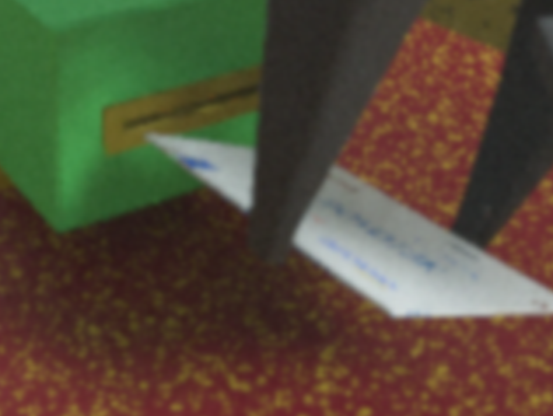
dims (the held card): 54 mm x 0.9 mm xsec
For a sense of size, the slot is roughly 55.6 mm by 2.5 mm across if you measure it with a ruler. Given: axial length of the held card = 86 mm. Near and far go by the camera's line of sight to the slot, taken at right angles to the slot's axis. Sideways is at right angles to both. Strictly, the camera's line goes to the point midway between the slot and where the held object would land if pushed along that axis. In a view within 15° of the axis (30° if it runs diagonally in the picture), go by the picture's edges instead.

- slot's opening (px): (222, 99)
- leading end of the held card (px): (239, 148)
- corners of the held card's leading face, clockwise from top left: (150, 134), (319, 157), (317, 160), (149, 137)
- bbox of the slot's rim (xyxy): [123, 69, 312, 132]
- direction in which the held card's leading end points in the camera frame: [-0.55, -0.24, 0.80]
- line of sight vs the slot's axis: 43.3°
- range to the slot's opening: 28.1 cm
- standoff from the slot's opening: 14 mm
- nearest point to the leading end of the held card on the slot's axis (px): (255, 124)
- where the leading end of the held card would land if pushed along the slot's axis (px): (207, 123)

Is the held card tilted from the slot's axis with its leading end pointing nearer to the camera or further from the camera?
further

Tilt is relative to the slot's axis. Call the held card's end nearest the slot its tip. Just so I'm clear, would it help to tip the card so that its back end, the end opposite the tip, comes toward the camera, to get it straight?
No

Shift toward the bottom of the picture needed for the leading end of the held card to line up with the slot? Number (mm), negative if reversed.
-7

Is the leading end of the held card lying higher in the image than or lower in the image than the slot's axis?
lower

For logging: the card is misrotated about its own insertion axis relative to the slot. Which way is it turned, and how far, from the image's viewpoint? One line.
clockwise 22.6 degrees
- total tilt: 5.6°
